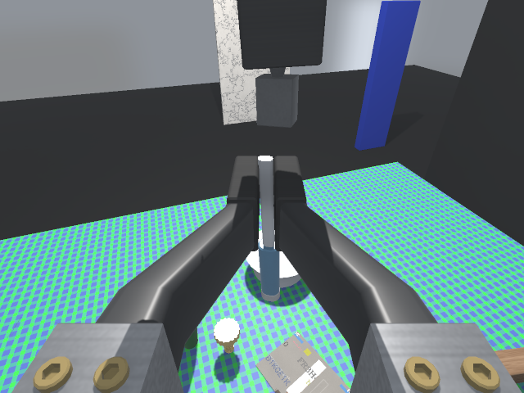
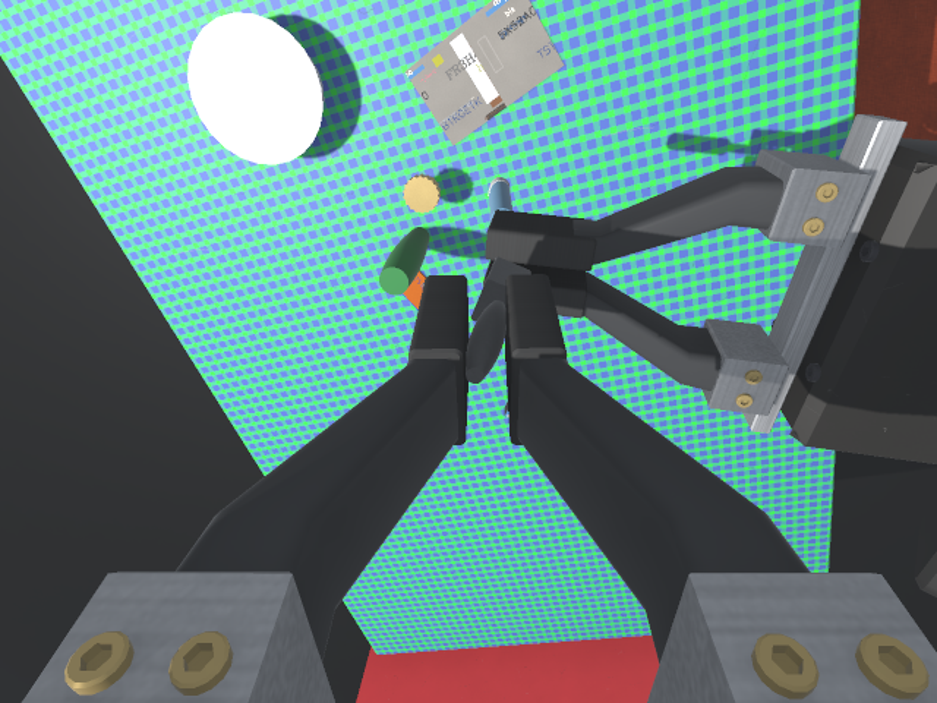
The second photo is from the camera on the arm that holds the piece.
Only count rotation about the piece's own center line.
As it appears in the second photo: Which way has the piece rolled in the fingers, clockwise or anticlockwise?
clockwise
